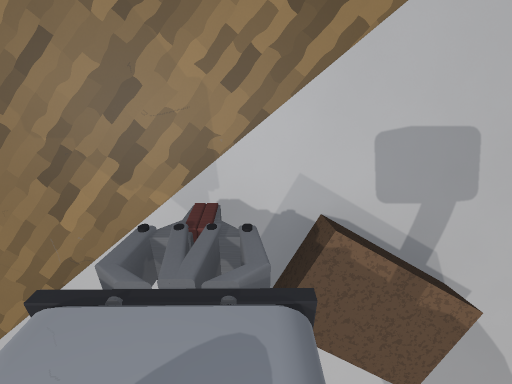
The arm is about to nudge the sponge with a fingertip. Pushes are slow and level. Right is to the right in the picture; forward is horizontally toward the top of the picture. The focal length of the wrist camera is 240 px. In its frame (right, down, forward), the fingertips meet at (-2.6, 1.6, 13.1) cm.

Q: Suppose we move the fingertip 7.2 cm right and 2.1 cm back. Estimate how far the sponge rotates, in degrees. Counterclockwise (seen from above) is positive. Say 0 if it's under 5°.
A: -15
